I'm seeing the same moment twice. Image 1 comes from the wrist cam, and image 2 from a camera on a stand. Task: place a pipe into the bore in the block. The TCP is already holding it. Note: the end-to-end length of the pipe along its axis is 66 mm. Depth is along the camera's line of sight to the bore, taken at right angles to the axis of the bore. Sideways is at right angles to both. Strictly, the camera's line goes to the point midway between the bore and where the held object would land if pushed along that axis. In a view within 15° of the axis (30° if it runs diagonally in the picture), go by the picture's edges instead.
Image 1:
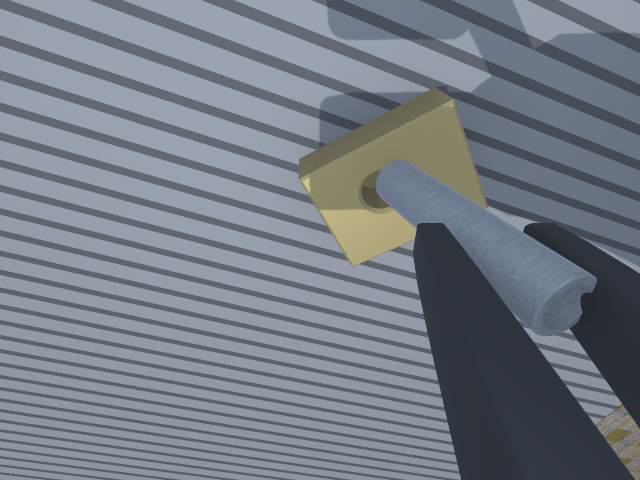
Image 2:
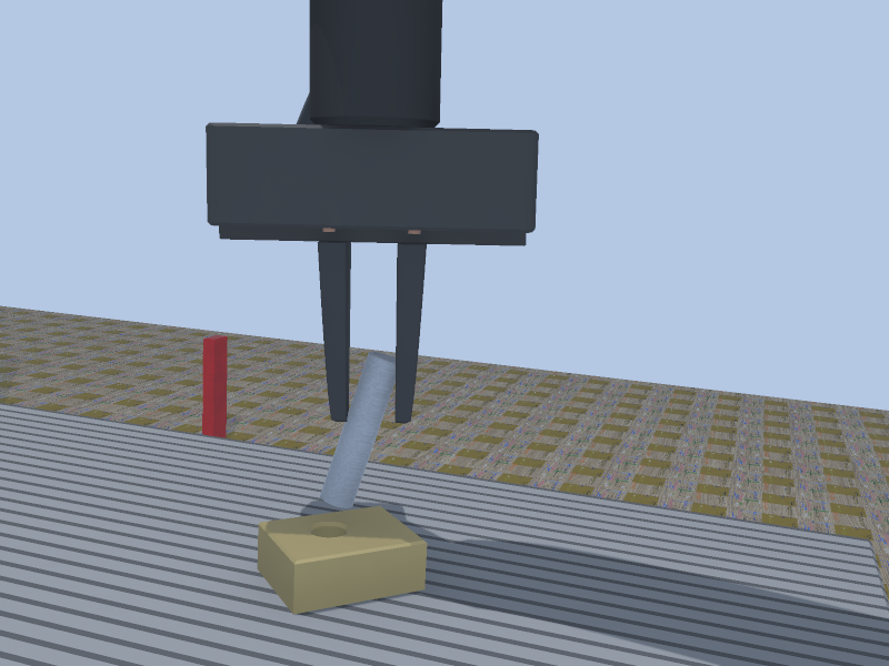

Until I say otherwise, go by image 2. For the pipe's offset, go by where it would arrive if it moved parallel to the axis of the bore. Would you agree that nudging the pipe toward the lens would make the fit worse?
No

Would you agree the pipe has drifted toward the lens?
No

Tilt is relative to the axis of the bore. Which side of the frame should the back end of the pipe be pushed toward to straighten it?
Left

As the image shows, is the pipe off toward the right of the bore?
Yes
